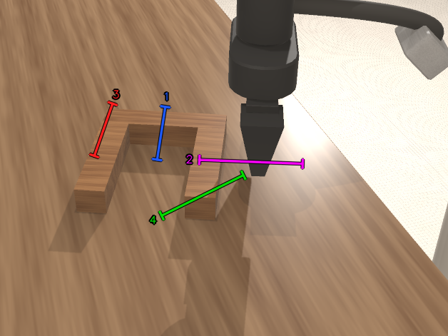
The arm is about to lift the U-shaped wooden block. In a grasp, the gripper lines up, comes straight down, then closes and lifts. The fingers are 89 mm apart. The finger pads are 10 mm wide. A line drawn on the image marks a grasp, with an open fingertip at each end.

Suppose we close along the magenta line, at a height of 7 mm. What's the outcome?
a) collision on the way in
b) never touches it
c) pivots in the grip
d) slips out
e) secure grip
a
